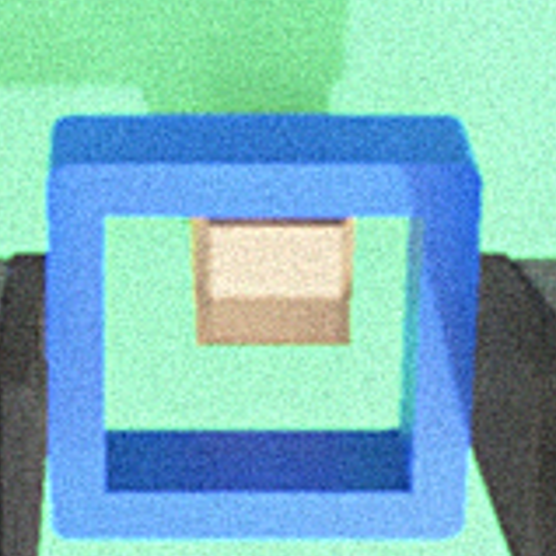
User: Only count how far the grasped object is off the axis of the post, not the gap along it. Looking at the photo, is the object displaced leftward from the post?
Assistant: Yes
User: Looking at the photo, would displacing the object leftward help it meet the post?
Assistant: No
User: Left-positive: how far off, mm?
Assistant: 1 mm
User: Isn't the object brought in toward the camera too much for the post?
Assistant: No
